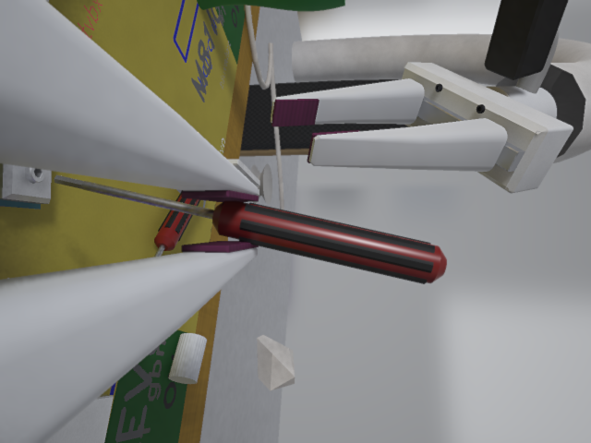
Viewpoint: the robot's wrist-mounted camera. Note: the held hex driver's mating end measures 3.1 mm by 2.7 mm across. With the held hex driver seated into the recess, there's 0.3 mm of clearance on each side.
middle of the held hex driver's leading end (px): (56, 179)
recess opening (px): (38, 172)
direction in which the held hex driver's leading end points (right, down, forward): [-0.97, -0.22, 0.06]
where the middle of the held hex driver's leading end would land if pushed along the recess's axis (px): (37, 179)

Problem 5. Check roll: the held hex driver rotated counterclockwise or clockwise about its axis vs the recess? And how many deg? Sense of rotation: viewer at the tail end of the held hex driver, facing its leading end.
Hard to tell from this view: somewhere between 18° clockwise and 18° counterclockwise. A closer look or another angle would help.

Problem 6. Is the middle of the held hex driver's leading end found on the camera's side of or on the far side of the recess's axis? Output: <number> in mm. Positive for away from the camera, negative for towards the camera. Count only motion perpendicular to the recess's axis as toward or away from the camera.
-0.7

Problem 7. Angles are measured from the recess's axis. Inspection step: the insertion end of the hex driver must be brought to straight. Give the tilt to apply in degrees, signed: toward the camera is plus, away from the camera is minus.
2°

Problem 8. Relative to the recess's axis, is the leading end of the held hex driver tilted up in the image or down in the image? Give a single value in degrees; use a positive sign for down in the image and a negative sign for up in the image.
-12

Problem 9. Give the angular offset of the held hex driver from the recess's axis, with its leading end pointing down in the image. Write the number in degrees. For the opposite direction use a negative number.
-12
